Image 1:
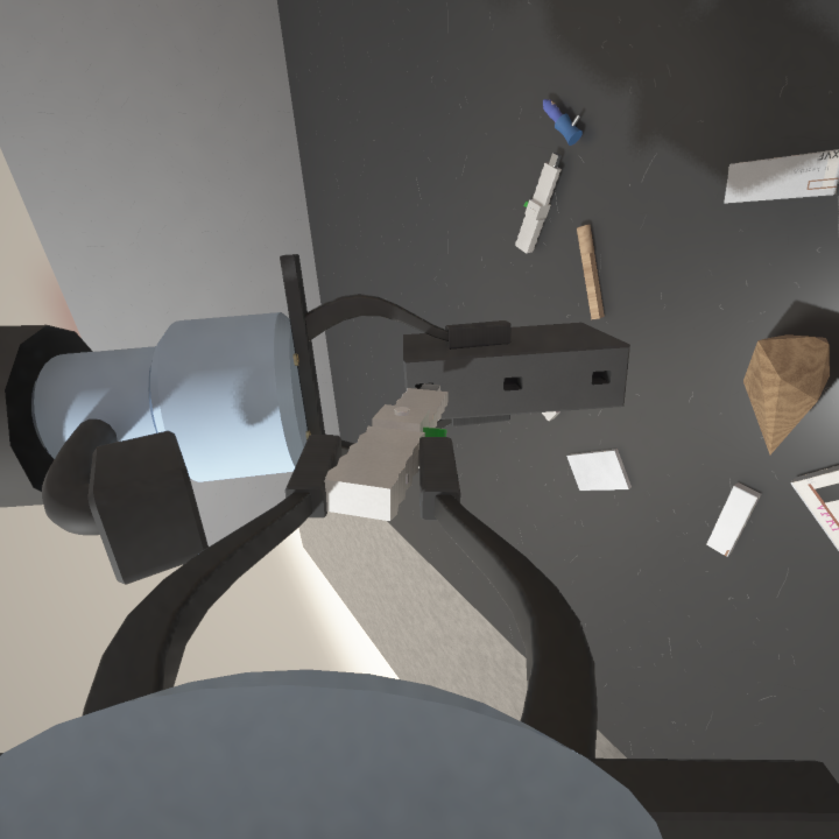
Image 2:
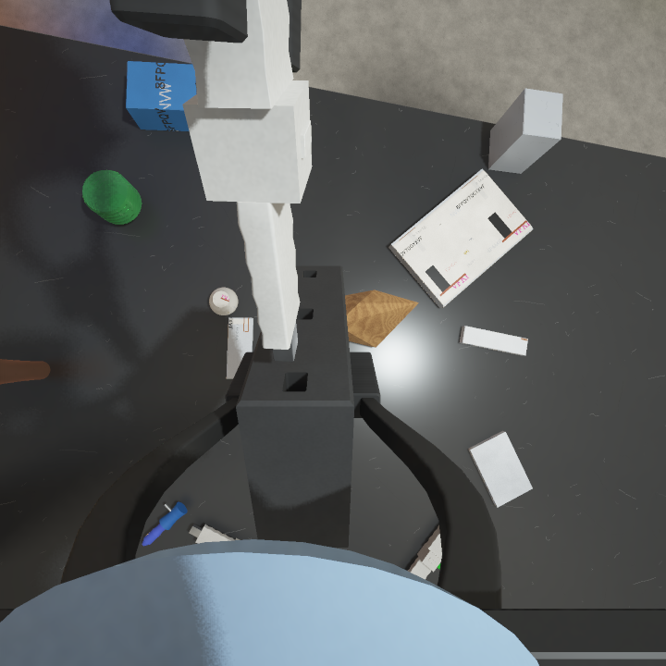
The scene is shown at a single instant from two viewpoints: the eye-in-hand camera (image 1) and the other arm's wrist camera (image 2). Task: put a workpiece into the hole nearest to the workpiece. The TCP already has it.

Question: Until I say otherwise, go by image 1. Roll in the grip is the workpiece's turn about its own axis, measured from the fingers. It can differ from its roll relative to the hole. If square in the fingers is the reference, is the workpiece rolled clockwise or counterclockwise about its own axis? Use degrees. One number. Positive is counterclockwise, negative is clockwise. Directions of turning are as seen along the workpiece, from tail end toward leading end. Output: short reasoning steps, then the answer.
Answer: Across its leading end, its midline runs from [423, 388] to [440, 390]
Square in the fingers, that would run from [423, 388] to [440, 390]
So it's rolled about 0°
=> 0

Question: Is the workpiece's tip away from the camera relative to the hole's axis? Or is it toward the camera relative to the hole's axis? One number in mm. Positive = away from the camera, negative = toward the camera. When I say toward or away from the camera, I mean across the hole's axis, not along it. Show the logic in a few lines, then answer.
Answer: Image 1: leading end at [432, 389], hole at [424, 389]
Image 2: leading end at [286, 351], hole at [295, 381]
Let g be the gap along the axis, d the offset away from image 1's camera, and s the offset to the right in image 1
s ≈ 2.9 mm
In image 1 it looks 0.3 mm out along the axis: 0.3 g + 0.95 d - 0.02 s = 0.3
In image 2 it looks 7.5 mm out along the axis: 0.8 g - 0.01 d + 0.6 s = 7.5
Solving: g = 7.2 mm, d = -1.9 mm
=> -1.9

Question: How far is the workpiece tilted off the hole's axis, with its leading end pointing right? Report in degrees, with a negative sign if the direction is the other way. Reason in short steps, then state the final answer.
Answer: Leading end at [432, 389]
50 mm back along its center line: [399, 438]
If it were straight, that would be at [441, 439]
The difference has a component of 41.9 px left
At about 3.29 px/mm, that's 41.9 / 3.29 = 12.7 mm
Its tail end leans asin(12.7 / 50) = 15° that way, so its leading end points right
=> +15
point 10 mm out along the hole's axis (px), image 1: [425, 397]
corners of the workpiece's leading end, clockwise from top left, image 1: [423, 383], [440, 384], [440, 396], [423, 394]
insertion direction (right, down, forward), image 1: [-0.03, -0.36, 0.93]
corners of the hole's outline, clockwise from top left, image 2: [285, 372], [308, 372], [306, 391], [281, 391]
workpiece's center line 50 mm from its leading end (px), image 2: [255, 122]
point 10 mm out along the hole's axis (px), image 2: [293, 347]
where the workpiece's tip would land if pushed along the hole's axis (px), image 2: [287, 375]
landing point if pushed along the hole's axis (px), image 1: [431, 384]

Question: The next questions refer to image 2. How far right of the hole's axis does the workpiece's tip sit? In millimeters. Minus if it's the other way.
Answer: -1.8

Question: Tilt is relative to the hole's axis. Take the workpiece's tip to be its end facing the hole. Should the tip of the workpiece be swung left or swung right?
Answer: It should be swung left.
